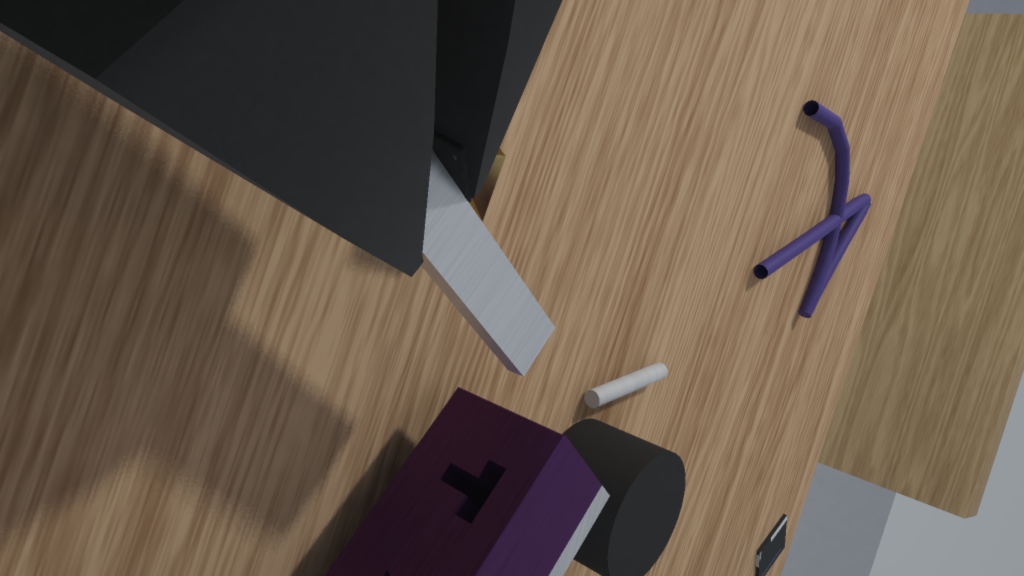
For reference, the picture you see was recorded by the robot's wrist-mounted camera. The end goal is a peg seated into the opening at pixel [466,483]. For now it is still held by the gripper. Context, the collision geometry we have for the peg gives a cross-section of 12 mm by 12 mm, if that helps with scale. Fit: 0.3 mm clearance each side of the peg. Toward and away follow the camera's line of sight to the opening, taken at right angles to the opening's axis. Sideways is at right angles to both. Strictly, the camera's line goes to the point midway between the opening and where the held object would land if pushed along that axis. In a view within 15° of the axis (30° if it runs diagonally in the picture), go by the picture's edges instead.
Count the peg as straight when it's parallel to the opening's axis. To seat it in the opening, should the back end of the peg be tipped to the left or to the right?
right
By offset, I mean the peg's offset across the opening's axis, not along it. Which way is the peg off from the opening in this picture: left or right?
right
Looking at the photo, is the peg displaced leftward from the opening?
No
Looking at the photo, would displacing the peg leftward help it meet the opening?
Yes
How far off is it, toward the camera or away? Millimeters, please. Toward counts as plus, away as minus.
-9 mm
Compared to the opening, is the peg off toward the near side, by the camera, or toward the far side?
Toward the far side, 9 mm.
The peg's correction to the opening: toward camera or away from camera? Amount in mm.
Toward camera, 9 mm.
